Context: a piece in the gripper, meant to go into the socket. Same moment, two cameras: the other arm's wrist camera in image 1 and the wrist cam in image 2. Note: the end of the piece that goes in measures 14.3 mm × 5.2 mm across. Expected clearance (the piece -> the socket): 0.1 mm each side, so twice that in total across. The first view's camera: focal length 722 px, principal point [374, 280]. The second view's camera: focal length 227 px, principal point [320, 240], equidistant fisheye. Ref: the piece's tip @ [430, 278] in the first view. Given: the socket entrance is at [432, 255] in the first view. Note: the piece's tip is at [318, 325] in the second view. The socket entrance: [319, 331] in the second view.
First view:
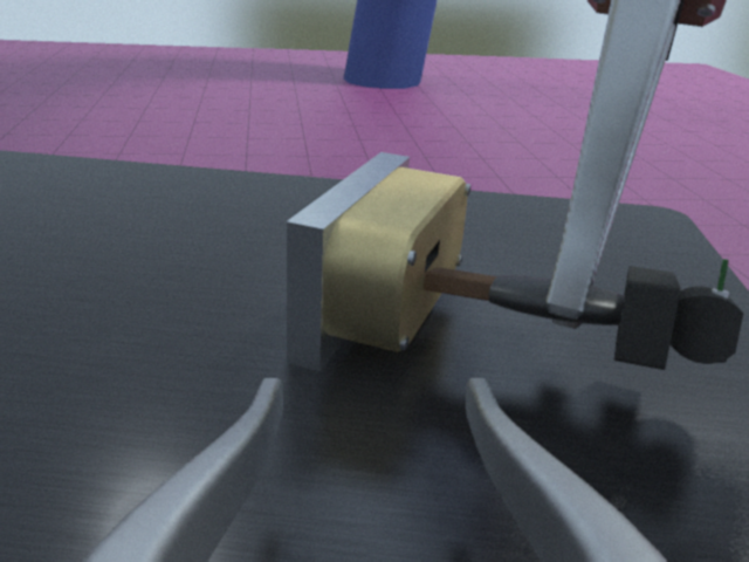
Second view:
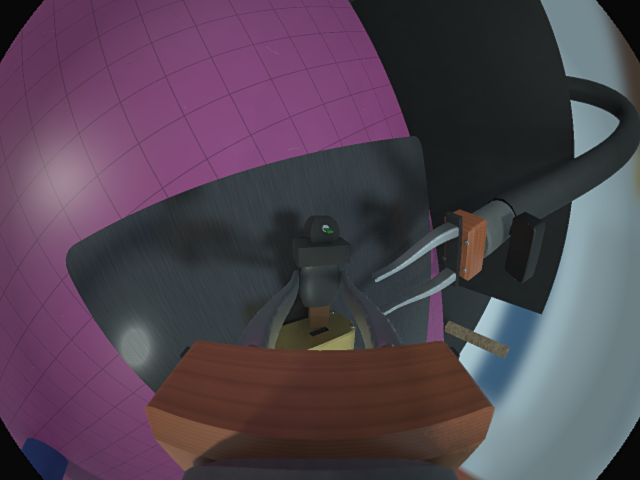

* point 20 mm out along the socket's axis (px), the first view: [501, 269]
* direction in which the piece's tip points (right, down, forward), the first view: [-0.94, -0.16, 0.31]
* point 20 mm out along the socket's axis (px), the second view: [318, 308]
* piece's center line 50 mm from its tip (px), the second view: [320, 263]
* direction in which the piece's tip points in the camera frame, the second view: [-0.02, 0.96, 0.27]
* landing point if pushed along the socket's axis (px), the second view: [318, 326]
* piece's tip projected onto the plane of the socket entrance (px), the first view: [427, 277]
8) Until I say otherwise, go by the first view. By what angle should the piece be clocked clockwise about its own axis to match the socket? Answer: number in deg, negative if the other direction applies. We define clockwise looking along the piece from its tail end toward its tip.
-16.9
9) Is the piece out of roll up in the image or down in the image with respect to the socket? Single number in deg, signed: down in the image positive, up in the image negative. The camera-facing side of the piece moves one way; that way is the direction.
-16.9
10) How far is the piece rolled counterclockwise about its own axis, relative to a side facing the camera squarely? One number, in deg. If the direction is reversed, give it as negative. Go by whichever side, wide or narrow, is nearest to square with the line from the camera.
9.3
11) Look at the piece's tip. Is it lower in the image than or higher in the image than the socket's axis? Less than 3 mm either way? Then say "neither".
lower
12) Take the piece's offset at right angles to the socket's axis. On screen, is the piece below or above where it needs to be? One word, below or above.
below
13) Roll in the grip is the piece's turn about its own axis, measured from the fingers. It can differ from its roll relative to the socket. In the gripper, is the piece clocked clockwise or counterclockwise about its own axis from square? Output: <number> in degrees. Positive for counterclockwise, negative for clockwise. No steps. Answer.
16.0
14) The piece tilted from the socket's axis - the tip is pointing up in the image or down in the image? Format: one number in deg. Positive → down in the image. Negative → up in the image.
2.5
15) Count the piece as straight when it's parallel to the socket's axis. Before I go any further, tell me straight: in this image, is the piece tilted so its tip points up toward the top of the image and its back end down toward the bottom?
No
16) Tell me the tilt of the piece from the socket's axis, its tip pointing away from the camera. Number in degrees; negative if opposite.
1.3
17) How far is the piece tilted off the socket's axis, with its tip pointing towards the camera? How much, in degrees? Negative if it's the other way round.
-1.3
